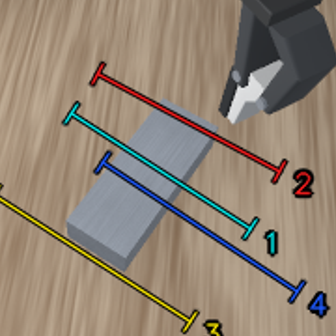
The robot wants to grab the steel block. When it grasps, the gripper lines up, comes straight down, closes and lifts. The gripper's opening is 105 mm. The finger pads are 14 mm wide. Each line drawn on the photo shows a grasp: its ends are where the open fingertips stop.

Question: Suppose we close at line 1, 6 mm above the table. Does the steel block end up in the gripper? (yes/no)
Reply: yes
